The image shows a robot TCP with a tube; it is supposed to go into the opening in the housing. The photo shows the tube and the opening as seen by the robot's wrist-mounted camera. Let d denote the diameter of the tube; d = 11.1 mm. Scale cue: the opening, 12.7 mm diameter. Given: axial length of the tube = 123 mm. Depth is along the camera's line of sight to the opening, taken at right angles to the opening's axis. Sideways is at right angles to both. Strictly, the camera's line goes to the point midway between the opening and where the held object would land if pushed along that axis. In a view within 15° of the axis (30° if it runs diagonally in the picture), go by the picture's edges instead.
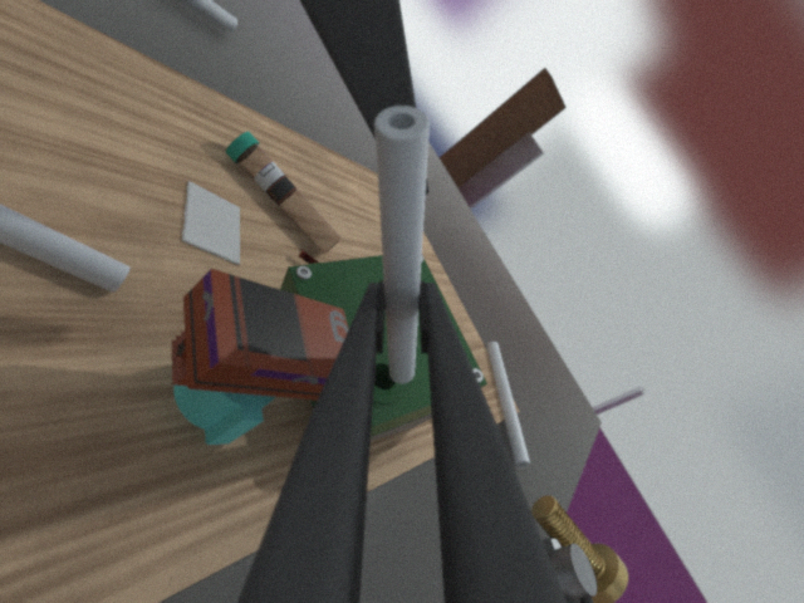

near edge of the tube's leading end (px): [393, 381]
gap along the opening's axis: 8.1 mm
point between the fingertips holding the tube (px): [401, 291]

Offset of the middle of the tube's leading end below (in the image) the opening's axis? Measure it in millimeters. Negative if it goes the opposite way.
4.2

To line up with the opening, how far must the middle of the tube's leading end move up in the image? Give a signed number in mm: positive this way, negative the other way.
4.2
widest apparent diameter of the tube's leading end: 25 px
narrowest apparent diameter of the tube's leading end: 23 px

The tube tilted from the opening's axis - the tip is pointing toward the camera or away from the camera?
away

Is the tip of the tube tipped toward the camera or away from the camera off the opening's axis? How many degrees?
16 degrees away
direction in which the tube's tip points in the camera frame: [0.00, 0.54, 0.84]
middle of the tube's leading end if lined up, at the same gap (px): [390, 369]

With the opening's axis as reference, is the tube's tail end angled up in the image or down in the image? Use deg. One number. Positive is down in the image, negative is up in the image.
-18
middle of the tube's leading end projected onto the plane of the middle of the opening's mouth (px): [394, 378]

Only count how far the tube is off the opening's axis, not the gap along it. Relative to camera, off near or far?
Far

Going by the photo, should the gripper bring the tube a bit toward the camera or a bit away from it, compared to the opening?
A bit toward the camera, 3.6 mm.
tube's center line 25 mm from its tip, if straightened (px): [427, 348]
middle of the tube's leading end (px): [401, 371]
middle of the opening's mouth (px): [383, 376]
